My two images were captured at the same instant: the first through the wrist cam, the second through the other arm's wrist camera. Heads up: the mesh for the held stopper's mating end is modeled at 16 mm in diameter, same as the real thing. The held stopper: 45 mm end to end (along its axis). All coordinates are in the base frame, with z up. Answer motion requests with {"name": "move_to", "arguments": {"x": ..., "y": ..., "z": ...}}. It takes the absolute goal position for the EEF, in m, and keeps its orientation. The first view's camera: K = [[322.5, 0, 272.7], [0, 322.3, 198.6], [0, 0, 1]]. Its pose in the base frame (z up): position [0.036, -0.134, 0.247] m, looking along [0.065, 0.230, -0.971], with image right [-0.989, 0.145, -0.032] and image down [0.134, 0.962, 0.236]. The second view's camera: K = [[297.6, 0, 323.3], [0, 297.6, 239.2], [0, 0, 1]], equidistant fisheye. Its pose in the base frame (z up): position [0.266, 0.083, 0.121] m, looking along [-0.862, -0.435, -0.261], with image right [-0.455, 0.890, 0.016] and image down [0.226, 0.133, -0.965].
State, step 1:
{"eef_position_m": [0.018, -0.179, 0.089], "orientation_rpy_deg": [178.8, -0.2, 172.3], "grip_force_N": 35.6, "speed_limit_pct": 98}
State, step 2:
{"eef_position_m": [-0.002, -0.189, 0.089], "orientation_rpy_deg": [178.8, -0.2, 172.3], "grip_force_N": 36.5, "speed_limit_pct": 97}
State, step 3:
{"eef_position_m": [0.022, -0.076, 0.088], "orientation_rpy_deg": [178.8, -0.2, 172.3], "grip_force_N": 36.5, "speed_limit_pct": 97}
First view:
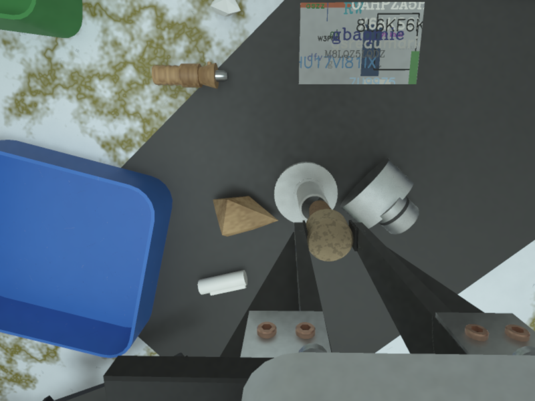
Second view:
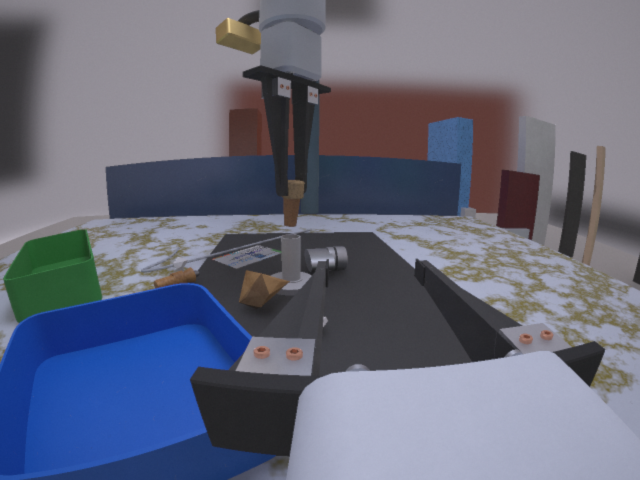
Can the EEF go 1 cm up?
{"name": "move_to", "arguments": {"x": 0.022, "y": -0.076, "z": 0.098}}
